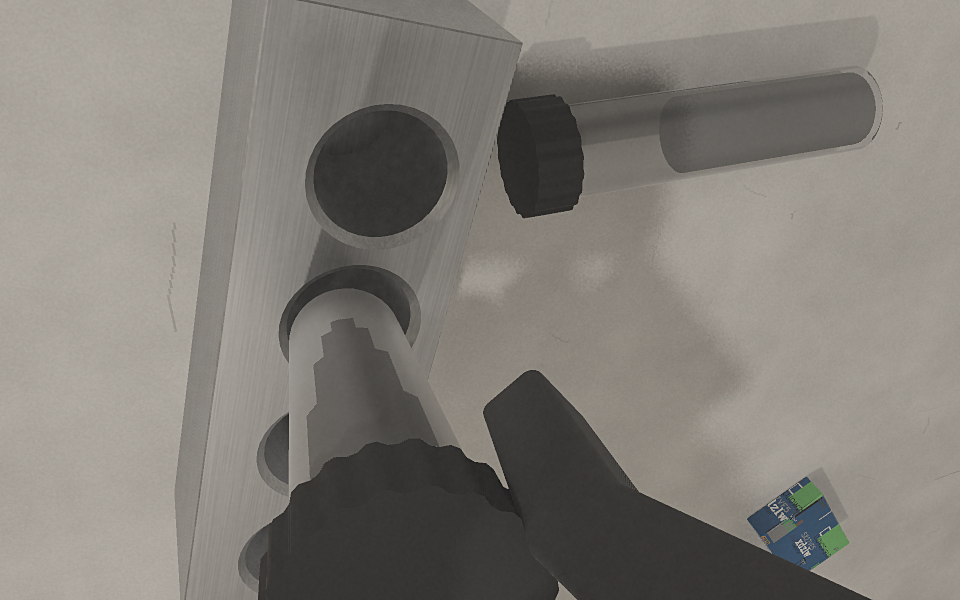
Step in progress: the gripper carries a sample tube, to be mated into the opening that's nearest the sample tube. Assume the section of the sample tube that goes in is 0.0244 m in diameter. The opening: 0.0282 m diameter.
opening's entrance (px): x=351, y=327
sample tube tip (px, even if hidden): x=345, y=341
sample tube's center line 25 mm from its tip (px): x=354, y=377
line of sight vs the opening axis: 36°
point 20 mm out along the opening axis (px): x=371, y=381
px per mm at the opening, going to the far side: 3.6
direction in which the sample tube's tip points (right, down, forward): [-0.22, -0.22, 0.95]
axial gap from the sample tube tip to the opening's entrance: 4.0 mm
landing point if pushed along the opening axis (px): x=342, y=331
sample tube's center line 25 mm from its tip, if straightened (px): x=371, y=413
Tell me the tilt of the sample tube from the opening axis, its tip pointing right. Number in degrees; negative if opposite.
1
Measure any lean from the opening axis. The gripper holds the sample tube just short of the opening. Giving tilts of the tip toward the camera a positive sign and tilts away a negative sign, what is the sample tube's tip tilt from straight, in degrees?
-21°
